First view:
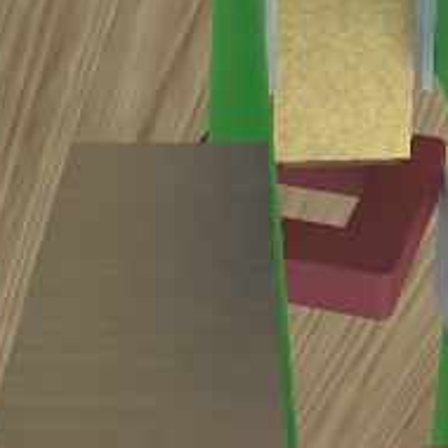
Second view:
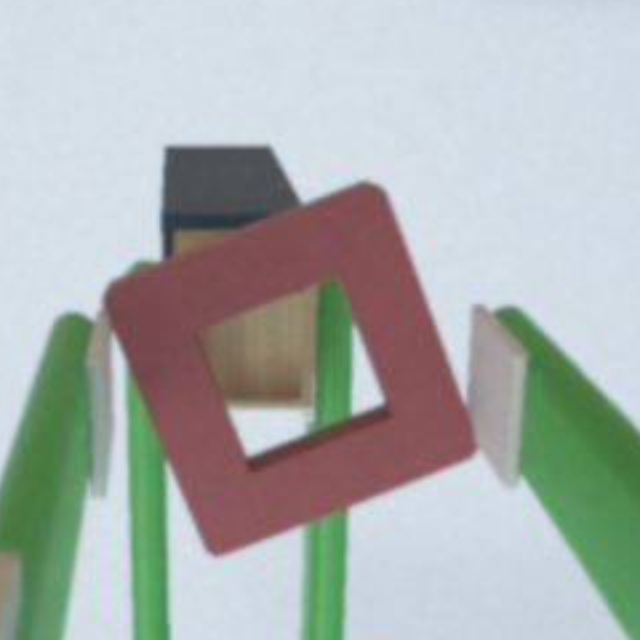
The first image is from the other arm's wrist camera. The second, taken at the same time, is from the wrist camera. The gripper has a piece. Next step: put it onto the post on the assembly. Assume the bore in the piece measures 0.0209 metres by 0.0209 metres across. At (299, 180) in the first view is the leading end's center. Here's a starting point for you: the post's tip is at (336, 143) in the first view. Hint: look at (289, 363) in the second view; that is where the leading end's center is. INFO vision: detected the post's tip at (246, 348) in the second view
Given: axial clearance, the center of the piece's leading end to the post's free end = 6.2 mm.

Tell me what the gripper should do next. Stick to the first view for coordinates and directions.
Tilt the piece's rear end 6° toward the camera, pivoting on its leading end. Twist it 21° clockwise, as seen from its rear end. Move the piece 5.8 mm right and 0.8 mm away from the camera. Then slide it straight on.

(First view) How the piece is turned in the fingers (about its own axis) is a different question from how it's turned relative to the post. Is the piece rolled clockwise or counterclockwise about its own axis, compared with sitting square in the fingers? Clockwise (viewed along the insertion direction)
counterclockwise

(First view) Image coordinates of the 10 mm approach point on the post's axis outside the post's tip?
(334, 199)

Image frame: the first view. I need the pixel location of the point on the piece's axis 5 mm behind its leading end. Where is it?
(299, 206)

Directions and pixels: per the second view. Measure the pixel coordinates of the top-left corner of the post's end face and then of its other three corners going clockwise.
(189, 294), (303, 292), (301, 400), (190, 402)

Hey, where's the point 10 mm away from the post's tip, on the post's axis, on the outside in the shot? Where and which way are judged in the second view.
(250, 369)

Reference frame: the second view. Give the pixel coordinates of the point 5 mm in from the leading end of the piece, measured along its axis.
(292, 370)

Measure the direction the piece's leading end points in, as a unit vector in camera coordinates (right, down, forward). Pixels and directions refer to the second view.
[0.00, -0.14, 0.99]

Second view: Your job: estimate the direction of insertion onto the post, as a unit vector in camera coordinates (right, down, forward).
[-0.01, -0.24, 0.97]

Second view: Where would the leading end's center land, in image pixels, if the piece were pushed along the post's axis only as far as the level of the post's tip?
(286, 350)

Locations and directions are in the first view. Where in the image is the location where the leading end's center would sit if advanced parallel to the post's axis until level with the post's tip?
(299, 145)

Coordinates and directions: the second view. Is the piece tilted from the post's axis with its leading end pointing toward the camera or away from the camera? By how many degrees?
6° away

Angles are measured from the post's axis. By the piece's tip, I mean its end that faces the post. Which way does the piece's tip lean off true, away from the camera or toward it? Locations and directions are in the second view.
Away
